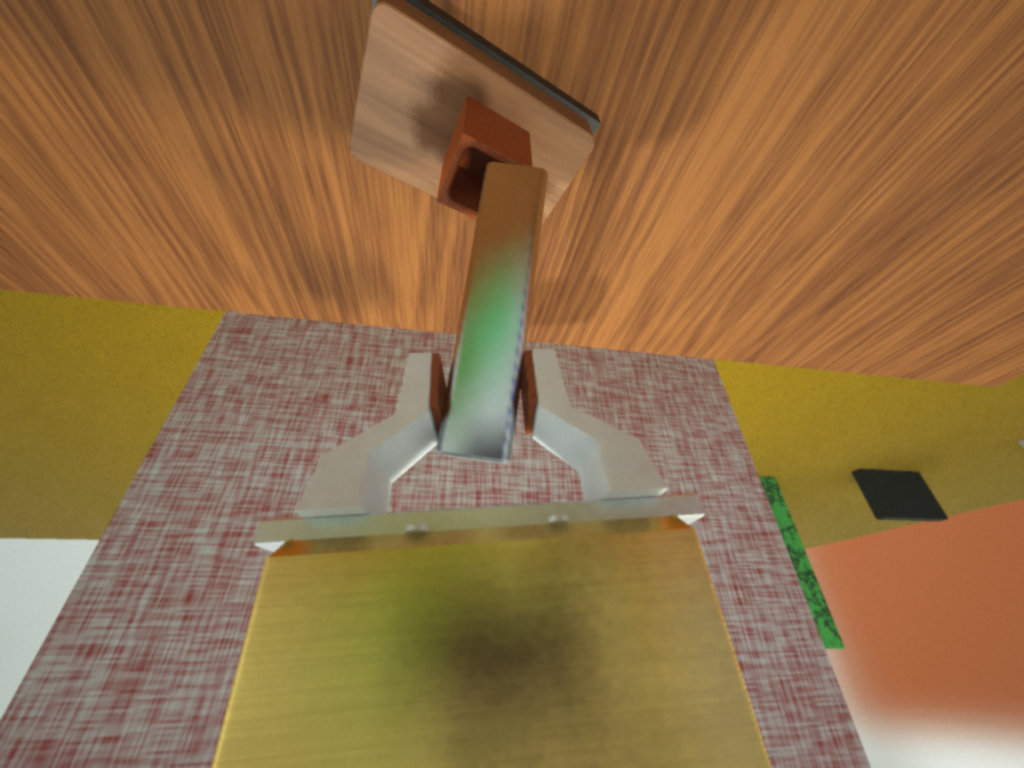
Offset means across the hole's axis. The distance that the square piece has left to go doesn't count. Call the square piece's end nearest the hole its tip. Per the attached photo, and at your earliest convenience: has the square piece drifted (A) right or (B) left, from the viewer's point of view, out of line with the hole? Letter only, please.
A
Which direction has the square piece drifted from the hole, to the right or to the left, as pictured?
It has drifted to the right.
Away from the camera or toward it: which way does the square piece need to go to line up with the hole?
away
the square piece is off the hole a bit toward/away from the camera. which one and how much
toward, 4 mm
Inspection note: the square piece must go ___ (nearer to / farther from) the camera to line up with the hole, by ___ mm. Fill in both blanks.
Farther from, 4 mm
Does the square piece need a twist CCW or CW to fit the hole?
It needs a 26° twist CW.
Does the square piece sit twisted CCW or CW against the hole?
It sits twisted 26° CCW.
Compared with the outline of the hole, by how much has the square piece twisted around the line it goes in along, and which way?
Anticlockwise, 26°.
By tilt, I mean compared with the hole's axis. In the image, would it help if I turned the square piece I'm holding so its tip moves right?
No
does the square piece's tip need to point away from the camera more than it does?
yes
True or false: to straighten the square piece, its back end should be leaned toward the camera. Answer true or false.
true
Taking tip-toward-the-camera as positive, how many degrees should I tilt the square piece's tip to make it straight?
-21 degrees
